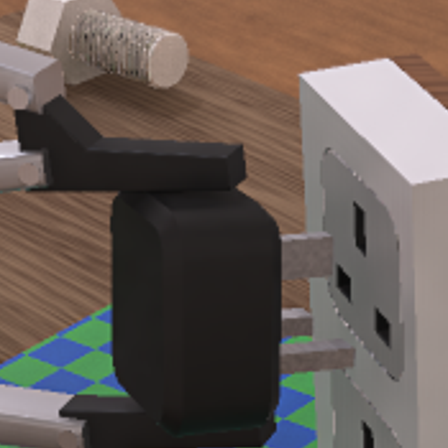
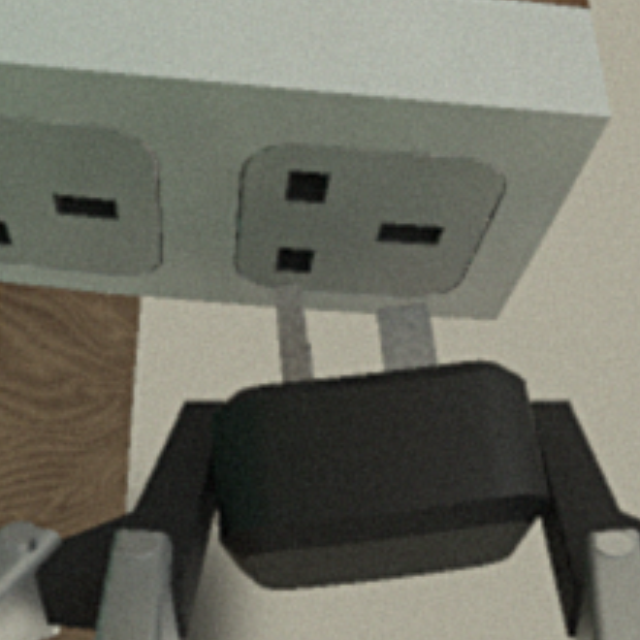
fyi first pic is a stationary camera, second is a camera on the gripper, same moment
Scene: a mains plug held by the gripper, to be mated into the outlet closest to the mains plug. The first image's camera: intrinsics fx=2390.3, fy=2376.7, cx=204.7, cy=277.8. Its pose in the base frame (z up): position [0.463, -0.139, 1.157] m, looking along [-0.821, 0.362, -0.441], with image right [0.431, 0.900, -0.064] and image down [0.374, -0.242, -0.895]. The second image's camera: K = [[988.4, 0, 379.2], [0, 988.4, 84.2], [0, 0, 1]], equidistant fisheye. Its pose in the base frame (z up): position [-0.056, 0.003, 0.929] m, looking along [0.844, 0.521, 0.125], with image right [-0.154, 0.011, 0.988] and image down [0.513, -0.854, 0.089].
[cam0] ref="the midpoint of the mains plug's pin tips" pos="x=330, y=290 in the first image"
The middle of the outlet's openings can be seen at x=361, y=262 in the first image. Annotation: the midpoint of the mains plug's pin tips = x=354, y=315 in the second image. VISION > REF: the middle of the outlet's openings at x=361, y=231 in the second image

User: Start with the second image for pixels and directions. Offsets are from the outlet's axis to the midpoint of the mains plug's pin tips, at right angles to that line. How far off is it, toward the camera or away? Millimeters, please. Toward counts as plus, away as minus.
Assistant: -9 mm
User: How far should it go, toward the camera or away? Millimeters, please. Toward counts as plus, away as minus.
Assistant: +9 mm
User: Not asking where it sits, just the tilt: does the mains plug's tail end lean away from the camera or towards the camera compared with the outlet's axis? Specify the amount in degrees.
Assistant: Away, 2°
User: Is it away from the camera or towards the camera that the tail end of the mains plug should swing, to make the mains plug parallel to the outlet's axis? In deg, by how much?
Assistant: Towards, 2°
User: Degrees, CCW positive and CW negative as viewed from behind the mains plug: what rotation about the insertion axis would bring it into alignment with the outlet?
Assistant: -9°
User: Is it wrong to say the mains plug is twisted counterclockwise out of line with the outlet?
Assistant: No
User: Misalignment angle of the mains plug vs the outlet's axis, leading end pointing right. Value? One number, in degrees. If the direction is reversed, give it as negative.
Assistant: -7
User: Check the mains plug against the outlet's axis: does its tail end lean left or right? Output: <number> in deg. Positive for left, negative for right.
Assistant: -7
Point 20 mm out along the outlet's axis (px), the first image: x=266, y=281
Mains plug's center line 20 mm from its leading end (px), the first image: x=233, y=299
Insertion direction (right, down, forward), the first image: [0.95, -0.19, 0.24]
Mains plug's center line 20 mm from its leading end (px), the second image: x=370, y=435
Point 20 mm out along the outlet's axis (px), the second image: x=361, y=349
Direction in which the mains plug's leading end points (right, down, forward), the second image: [-0.13, -0.79, 0.60]
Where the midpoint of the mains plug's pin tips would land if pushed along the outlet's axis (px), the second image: x=354, y=259
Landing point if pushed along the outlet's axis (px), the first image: x=377, y=280
